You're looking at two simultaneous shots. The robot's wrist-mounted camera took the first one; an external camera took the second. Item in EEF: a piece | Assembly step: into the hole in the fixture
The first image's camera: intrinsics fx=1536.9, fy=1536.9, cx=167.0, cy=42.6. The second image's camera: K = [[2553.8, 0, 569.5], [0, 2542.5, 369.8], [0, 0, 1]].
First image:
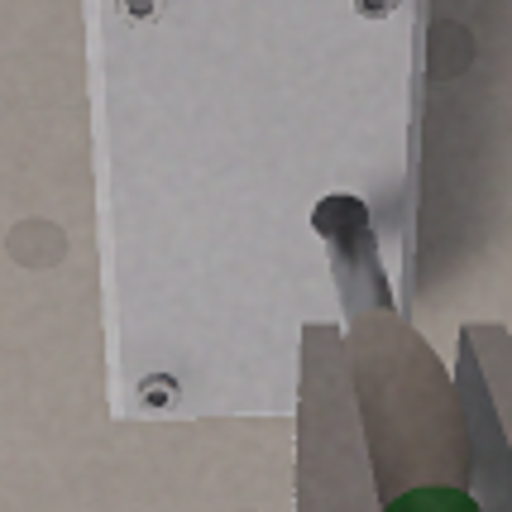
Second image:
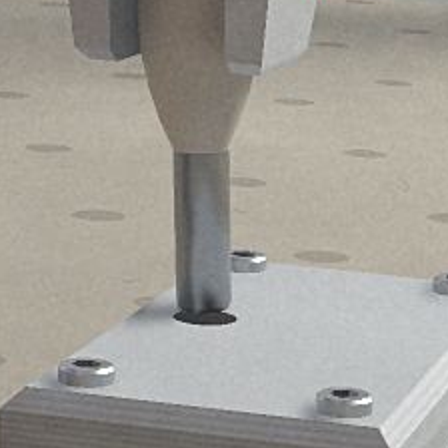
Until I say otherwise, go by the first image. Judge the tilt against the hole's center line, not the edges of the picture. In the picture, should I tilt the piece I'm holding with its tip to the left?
No
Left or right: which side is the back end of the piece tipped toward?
Right
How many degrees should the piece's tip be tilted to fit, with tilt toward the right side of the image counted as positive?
3°
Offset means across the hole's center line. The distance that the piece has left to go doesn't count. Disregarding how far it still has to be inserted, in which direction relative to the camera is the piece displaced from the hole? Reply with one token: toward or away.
away
